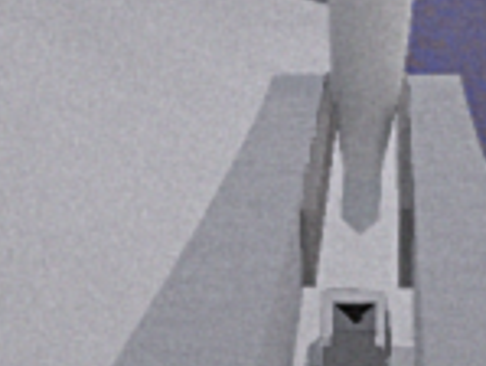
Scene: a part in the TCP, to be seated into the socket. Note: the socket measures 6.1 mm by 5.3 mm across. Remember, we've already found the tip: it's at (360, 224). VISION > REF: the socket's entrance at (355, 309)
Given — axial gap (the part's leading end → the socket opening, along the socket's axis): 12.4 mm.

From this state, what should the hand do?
Roll the part 4 degrees counterclockwise, as seen from its tail end. Then slide it straight in.
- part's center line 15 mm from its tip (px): (364, 118)
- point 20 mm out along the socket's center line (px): (361, 171)
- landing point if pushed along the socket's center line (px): (356, 309)
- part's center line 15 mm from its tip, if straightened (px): (364, 118)
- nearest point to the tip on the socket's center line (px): (359, 224)
